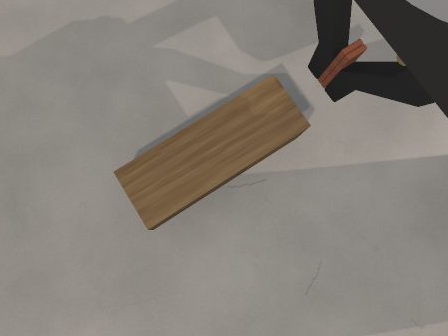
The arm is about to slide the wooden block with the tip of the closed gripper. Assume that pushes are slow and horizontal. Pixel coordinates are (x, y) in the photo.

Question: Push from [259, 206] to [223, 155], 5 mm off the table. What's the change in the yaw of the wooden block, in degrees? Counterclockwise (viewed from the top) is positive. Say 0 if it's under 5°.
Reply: 18
